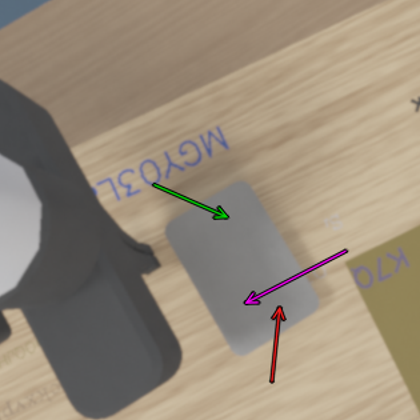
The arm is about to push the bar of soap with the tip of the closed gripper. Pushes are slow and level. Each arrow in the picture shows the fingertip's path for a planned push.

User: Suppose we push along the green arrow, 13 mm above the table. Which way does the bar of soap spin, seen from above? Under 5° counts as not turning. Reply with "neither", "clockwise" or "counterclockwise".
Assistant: clockwise
